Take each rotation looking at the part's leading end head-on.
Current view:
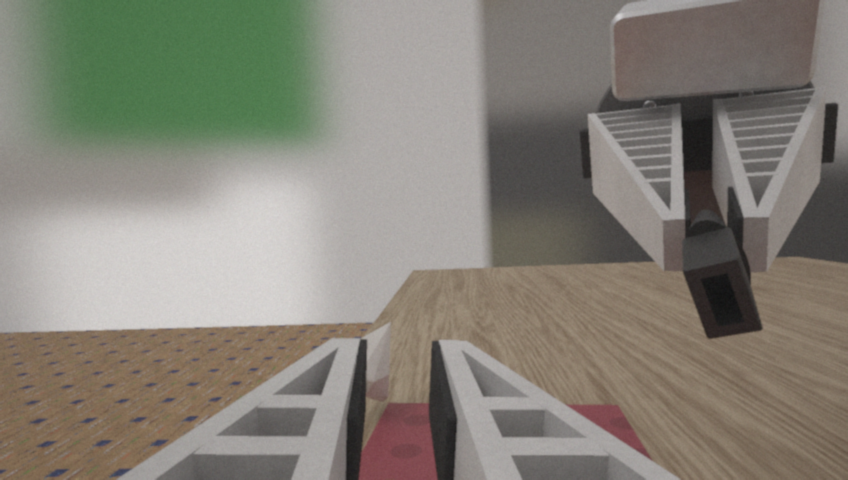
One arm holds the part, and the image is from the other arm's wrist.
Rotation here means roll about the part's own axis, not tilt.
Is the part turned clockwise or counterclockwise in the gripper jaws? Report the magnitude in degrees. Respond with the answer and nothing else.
counterclockwise, 16.3 degrees
